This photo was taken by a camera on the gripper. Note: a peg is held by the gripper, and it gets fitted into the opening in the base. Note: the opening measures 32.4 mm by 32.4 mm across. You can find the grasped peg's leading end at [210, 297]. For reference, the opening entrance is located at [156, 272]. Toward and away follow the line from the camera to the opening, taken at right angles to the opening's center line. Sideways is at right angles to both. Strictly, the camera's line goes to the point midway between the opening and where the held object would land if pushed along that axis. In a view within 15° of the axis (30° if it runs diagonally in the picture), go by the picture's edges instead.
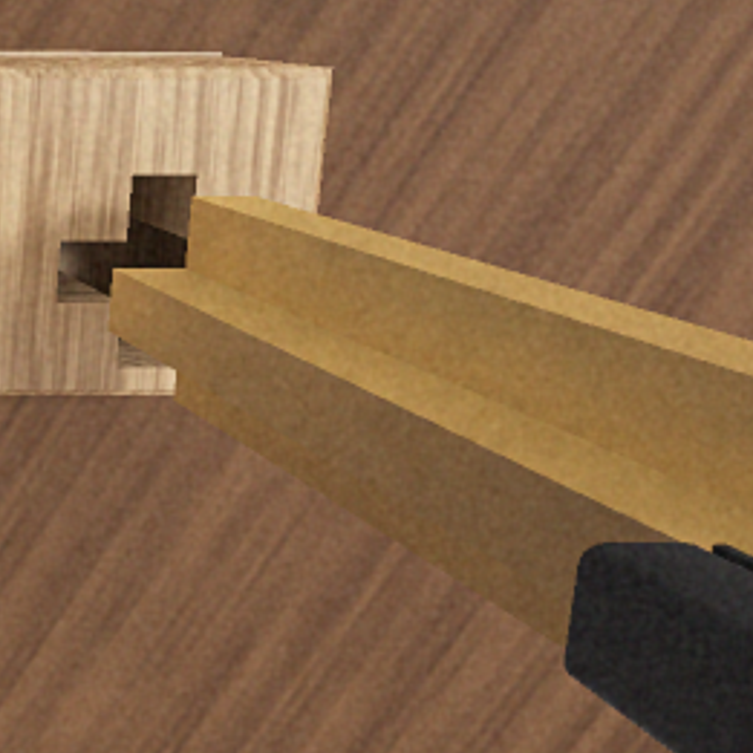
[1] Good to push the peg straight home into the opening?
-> Yes. It's lined up and straight, so push it straight in.
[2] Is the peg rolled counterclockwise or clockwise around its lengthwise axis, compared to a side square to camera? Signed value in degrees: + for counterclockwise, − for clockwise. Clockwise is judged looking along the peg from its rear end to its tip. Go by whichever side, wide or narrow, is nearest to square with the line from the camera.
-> +24
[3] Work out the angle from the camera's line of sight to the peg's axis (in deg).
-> 29
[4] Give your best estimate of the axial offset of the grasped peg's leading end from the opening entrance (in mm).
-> 18.8
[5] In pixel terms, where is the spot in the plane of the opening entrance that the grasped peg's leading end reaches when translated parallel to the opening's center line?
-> [155, 272]
